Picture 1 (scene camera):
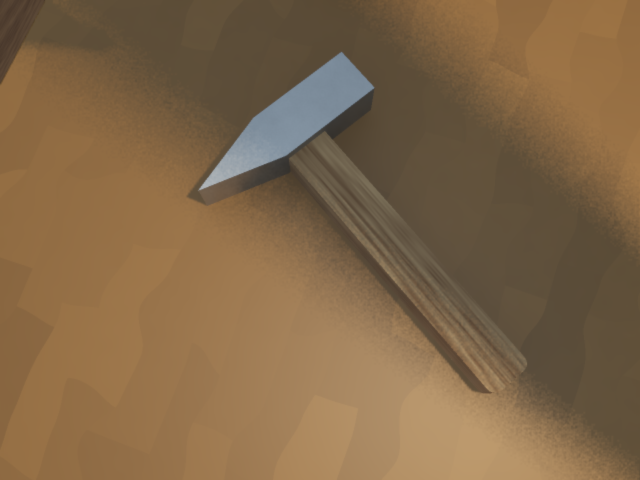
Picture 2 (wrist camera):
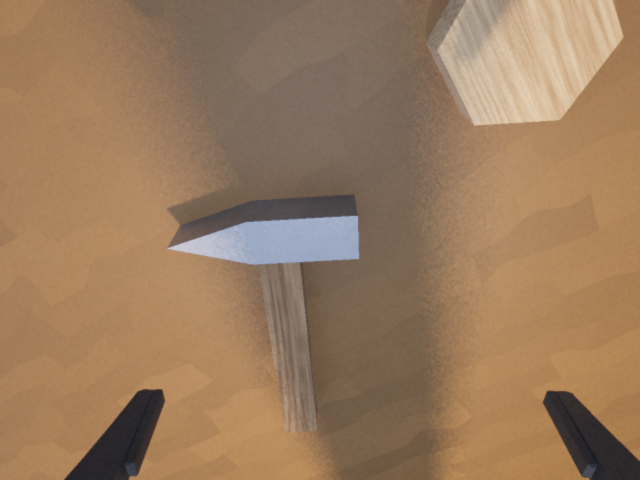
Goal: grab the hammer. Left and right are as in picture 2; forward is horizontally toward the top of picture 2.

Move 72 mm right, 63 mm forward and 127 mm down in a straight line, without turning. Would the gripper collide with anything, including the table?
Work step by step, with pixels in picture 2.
Path of the gripper's tip: (354, 395) to (499, 72)
Height above the table: 149 mm to 22 mm
Nothing is in the way.
Answer: No.
